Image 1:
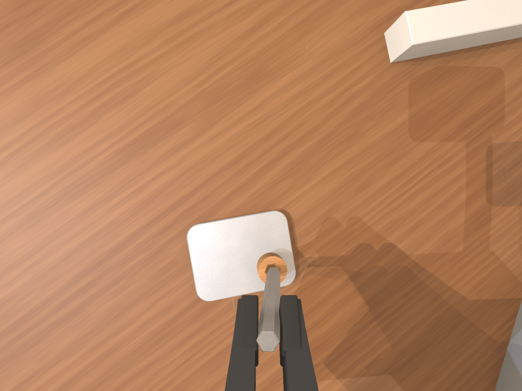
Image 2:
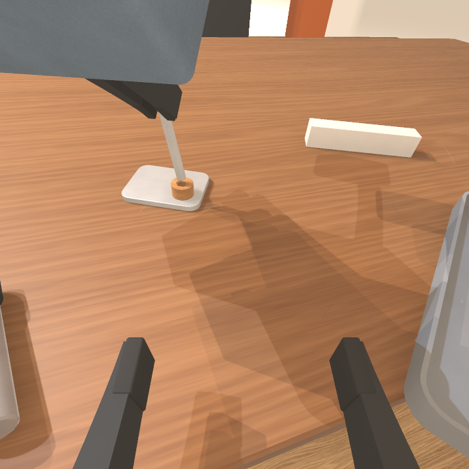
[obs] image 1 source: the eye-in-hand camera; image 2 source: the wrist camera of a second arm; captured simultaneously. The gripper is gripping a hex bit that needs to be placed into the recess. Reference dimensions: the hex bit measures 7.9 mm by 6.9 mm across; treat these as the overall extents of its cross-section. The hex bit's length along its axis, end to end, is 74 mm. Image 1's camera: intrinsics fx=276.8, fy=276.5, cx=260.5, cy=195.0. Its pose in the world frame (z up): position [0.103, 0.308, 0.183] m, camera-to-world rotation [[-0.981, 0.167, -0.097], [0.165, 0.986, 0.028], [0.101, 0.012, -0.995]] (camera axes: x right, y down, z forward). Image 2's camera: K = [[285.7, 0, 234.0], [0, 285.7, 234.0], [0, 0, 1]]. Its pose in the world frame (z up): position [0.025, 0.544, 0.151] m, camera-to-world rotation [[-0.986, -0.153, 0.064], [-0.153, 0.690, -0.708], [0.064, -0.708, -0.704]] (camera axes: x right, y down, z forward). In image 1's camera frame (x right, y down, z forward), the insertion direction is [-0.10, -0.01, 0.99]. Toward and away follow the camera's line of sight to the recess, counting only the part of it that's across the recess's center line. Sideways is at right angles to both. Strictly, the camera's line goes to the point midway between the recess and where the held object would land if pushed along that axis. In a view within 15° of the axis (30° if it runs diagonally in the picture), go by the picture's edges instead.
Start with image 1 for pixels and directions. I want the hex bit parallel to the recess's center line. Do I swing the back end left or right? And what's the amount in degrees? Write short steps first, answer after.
Tip at [273, 272]
50 mm back along its center line: [270, 309]
If it were straight, that would be at [291, 307]
The difference has a component of 19.4 px left
At about 2.42 px/mm, that's 19.4 / 2.42 = 8.0 mm
Its back end leans asin(8.0 / 50) = 9° that way, so its tip points right
Answer: right, 9 deg
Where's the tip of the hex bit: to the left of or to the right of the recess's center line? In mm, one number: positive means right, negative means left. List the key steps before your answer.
Tip at [273, 272], recess at [272, 270]
Gap along the axis ≈ 4.3 mm
Pushed straight in, it lands at [272, 270]
Its miss has a component of 0.2 px left
Scale that way ≈ 1.64 px/mm
Offset = 0.2 / 1.64 = 0.1 mm
Answer: -0.1
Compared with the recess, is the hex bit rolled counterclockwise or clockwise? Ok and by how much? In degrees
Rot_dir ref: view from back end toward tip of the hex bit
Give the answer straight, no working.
clockwise, 10 deg
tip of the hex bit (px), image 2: [181, 178]
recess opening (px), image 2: [182, 183]
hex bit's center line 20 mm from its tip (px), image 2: [175, 155]
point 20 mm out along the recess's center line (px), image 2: [180, 160]
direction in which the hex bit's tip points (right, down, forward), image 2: [0.10, 0.73, 0.67]
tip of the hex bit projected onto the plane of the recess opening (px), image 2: [182, 183]
